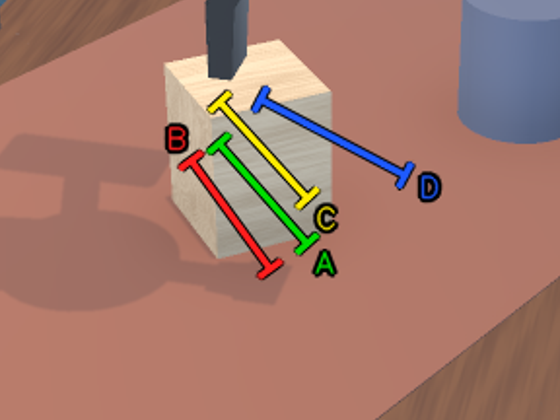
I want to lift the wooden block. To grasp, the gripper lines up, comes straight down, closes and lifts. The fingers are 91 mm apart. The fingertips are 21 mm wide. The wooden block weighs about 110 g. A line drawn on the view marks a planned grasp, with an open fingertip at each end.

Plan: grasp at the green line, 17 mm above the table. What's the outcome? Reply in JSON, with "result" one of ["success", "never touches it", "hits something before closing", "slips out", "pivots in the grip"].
{"result": "success"}
